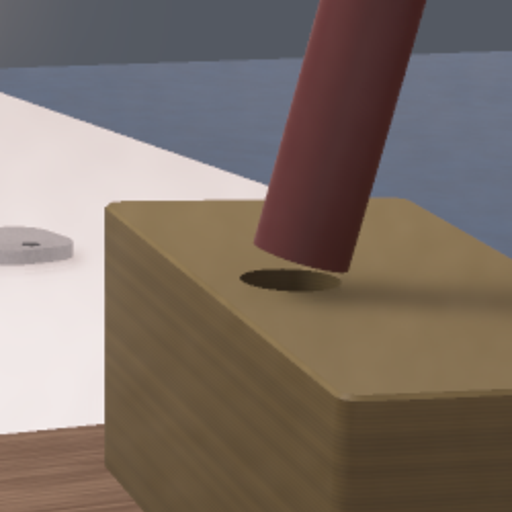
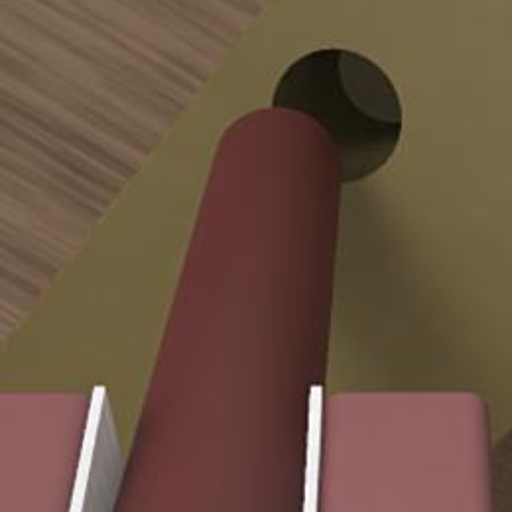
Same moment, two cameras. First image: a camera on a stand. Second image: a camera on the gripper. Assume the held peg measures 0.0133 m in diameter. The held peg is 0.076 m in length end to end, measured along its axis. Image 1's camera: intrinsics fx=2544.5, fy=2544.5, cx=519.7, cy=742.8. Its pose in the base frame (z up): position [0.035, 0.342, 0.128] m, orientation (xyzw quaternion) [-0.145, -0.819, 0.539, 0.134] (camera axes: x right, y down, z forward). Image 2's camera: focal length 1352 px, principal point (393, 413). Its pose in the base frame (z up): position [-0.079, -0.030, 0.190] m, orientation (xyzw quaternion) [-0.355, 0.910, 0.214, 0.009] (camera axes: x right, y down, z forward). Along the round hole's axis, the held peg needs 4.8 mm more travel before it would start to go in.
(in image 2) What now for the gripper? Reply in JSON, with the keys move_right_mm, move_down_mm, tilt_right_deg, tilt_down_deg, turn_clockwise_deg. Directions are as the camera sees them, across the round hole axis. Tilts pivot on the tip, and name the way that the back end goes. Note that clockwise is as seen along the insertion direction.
{"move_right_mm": 5.2, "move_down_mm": -4.6, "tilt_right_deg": -10, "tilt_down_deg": -10, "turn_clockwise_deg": 0}
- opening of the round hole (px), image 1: (290, 280)
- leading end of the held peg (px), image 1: (301, 256)
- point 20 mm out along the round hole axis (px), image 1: (295, 133)
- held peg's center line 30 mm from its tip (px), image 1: (363, 36)
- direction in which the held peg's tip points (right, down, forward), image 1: [-0.30, 0.90, 0.31]
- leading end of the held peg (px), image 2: (278, 168)
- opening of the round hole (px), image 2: (336, 117)
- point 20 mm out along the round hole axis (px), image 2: (290, 157)
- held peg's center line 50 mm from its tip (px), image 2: (229, 442)
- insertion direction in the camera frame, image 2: [0.17, -0.38, 0.91]
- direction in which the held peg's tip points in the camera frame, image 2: [0.00, -0.55, 0.84]
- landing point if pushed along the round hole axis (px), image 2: (289, 159)
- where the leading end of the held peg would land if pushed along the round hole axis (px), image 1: (299, 291)

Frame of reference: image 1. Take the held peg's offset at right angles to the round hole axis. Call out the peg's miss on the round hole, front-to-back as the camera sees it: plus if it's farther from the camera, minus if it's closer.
-7 mm
